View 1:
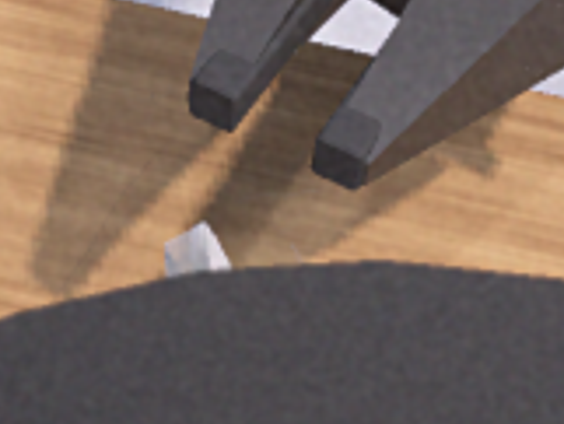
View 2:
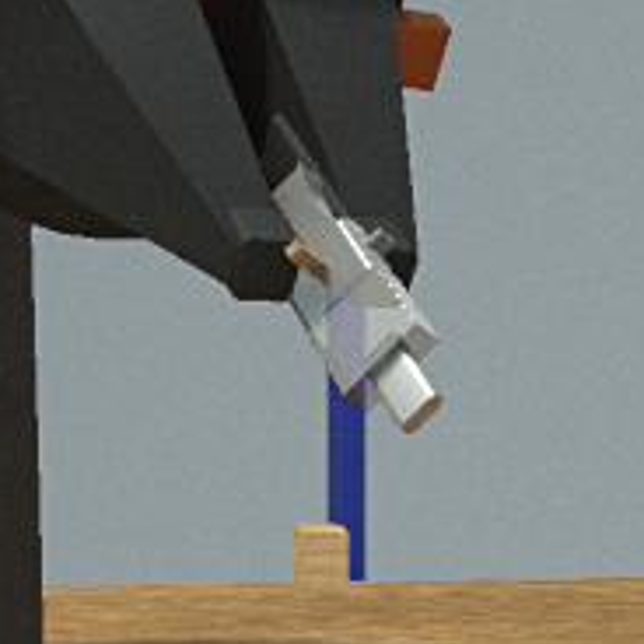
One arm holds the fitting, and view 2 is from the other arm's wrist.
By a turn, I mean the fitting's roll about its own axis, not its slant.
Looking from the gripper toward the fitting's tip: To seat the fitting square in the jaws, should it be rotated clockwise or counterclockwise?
clockwise
